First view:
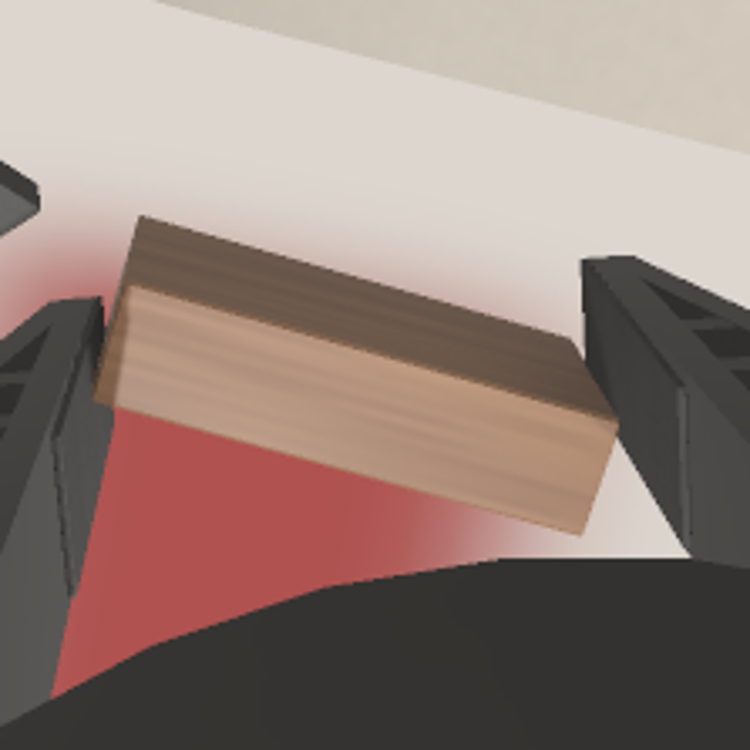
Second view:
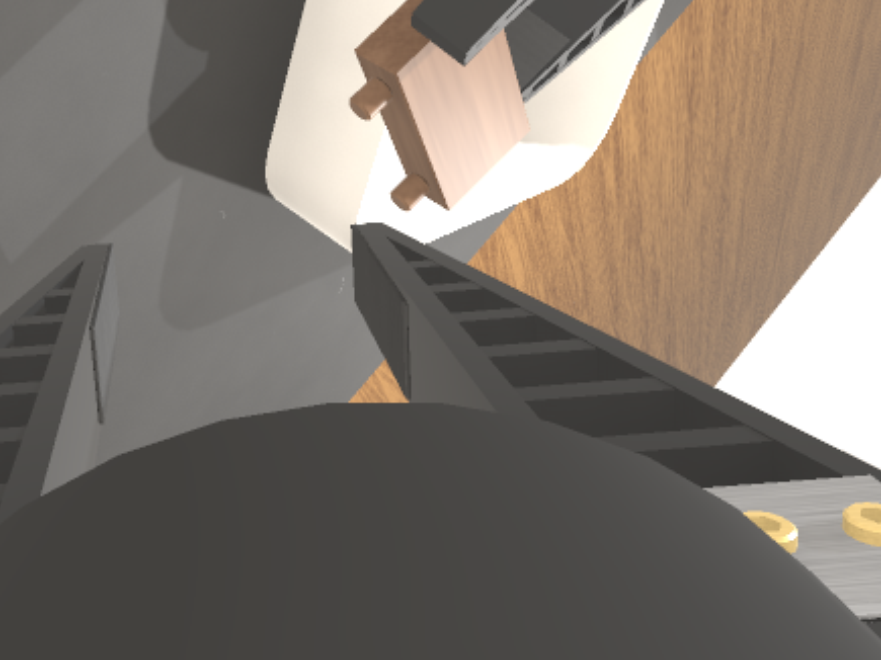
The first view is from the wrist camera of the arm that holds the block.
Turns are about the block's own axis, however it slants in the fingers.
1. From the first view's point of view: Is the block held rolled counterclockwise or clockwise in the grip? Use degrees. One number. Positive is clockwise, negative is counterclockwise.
+21
